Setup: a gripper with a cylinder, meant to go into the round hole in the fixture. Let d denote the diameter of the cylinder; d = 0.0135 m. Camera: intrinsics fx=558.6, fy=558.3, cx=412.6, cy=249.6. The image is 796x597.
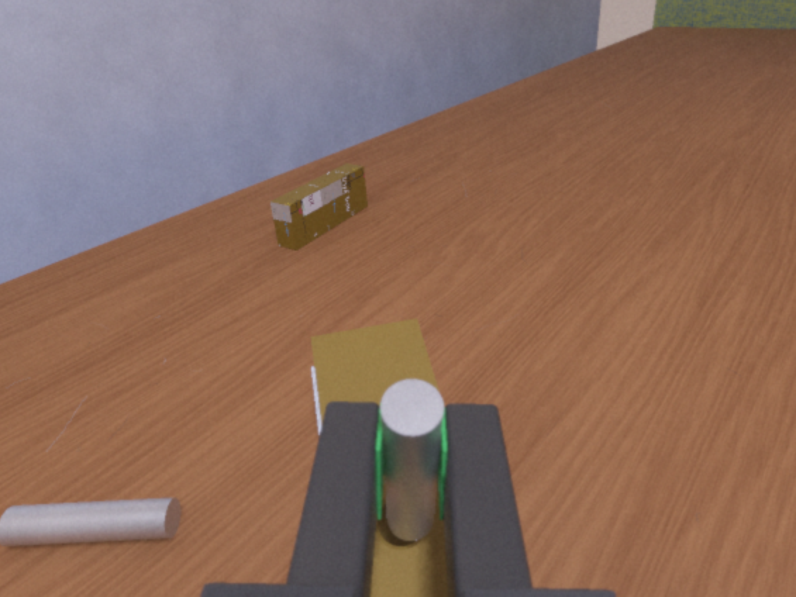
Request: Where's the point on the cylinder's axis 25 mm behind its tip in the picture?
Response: [411, 477]

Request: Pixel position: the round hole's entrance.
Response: [401, 520]

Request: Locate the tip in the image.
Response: [410, 515]

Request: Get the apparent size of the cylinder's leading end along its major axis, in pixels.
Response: 48

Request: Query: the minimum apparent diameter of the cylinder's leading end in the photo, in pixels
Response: 47

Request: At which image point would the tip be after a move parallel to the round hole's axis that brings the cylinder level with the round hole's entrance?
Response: [410, 525]

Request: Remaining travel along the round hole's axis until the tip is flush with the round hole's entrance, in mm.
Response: 7.2 mm

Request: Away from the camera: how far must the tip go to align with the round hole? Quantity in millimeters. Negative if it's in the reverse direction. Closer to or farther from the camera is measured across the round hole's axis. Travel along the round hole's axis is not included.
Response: 1.6

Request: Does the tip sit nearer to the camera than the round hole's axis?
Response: yes
